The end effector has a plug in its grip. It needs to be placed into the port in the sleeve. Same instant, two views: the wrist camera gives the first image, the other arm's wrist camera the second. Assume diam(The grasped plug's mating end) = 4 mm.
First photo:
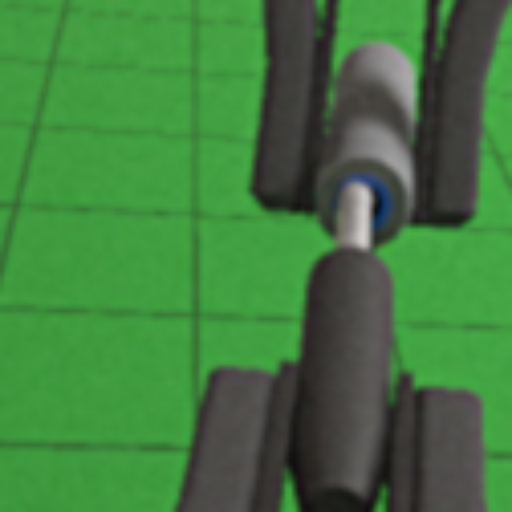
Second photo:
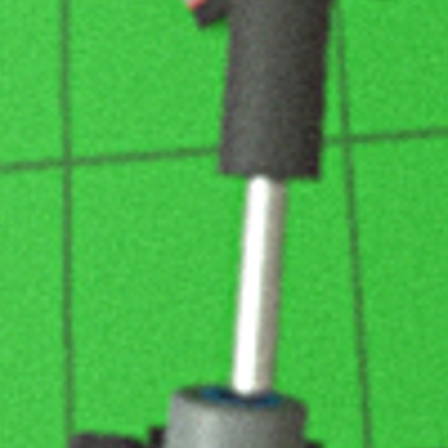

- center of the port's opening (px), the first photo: [362, 203]
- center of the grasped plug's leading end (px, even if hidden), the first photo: [355, 195]
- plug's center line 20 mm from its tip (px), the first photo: [349, 298]
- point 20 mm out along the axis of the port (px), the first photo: [354, 284]
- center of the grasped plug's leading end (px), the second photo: [252, 395]
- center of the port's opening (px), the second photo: [240, 397]
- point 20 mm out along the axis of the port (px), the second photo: [265, 157]
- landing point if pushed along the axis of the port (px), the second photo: [252, 400]
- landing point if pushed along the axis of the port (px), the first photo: [355, 193]
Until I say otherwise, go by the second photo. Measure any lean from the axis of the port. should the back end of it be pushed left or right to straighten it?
right
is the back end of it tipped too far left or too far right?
left
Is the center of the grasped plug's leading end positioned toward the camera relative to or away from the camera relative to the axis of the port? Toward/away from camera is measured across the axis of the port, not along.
toward
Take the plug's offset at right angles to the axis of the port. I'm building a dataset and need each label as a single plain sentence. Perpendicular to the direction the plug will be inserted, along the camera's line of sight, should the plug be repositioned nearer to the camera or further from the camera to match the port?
It should be repositioned further from the camera.
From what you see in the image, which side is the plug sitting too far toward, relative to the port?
The right
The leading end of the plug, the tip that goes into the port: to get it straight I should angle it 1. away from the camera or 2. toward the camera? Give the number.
1
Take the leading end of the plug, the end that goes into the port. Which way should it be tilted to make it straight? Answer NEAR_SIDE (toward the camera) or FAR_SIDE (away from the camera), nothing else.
FAR_SIDE
